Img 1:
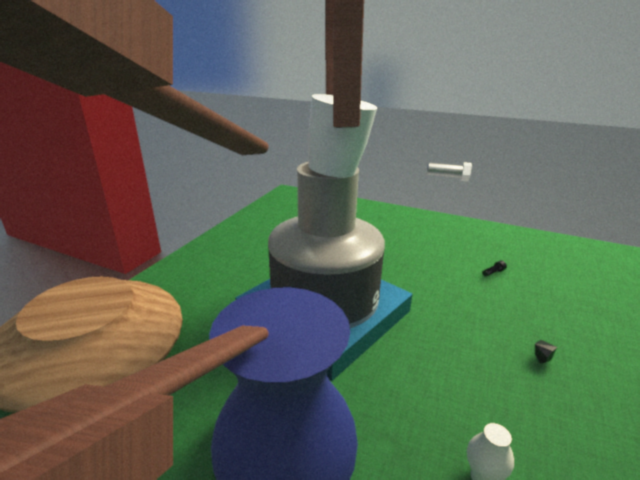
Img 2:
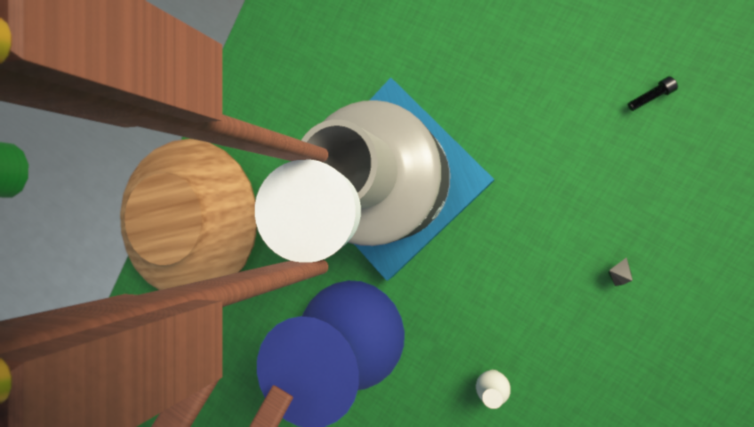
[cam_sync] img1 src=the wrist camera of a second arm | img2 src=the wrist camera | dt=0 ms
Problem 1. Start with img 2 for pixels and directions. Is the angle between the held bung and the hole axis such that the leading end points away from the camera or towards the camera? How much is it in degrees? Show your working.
Leading end at (329, 210)
30 mm back along its center line: (309, 210)
If it were straight, that would be at (296, 210)
The difference has a component of 12.7 px towards the camera
At about 2.7 px/mm, that's 12.7 / 2.7 = 4.7 mm
Its tail end leans asin(4.7 / 30) = 9° that way, so its leading end points away from the camera
Answer: away, 9°
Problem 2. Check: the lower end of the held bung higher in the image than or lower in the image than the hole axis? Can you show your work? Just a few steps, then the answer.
Leading end at (329, 210), hole at (334, 163)
Gap along the axis ≈ 6.2 mm
Pushed straight in, it lands at (334, 210)
Its miss has a component of 46.4 px down in the image
Scale that way ≈ 2.38 px/mm
Offset = 46.4 / 2.38 = 19.5 mm
Answer: lower
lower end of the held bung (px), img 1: (331, 169)
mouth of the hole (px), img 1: (327, 168)
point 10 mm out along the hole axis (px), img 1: (328, 152)
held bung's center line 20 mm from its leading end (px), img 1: (338, 132)
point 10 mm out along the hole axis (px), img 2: (325, 161)
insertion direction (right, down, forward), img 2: [0.27, 0.00, 0.96]
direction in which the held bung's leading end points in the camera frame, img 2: [0.11, 0.00, 0.99]
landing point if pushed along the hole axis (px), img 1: (331, 179)
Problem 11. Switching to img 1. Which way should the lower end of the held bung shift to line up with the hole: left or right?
left
